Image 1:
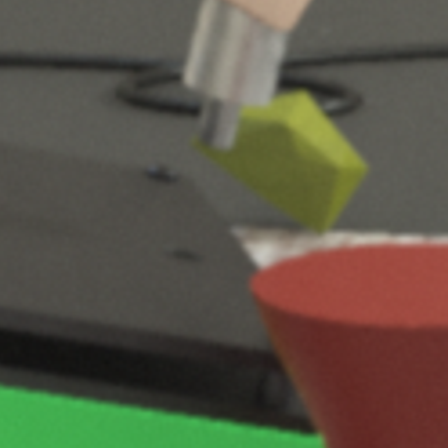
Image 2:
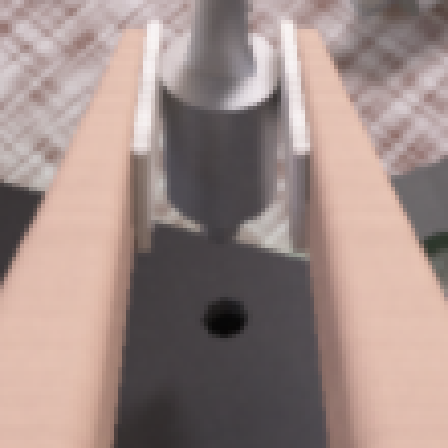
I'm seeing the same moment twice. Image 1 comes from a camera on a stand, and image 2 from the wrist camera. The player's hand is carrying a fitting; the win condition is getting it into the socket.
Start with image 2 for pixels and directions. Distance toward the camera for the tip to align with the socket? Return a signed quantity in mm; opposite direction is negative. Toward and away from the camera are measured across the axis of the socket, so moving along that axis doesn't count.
1

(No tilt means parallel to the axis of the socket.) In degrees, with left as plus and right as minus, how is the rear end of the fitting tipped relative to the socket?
-5.4°

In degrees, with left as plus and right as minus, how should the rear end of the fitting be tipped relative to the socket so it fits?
+5.4°

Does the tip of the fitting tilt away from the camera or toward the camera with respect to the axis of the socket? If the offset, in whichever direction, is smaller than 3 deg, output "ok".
ok

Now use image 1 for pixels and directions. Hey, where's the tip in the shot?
(213, 143)

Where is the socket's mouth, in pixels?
(182, 254)

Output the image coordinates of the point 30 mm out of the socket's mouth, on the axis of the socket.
(224, 45)

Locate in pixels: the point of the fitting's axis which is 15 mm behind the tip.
(239, 40)

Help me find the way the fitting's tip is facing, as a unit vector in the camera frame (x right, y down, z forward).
[-0.28, 0.90, 0.32]

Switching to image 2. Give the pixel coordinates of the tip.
(220, 228)

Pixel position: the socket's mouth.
(224, 317)

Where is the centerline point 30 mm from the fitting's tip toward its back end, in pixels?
(220, 41)

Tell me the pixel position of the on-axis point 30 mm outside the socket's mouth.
(199, 155)

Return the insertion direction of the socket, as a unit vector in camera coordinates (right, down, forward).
[0.09, 0.76, 0.65]

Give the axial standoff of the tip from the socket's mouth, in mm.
16 mm

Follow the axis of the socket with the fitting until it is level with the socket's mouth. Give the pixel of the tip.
(233, 312)

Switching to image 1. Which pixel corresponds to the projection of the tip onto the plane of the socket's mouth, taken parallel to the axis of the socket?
(190, 256)

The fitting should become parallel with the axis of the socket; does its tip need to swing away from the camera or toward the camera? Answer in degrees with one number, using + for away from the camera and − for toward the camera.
-4.6
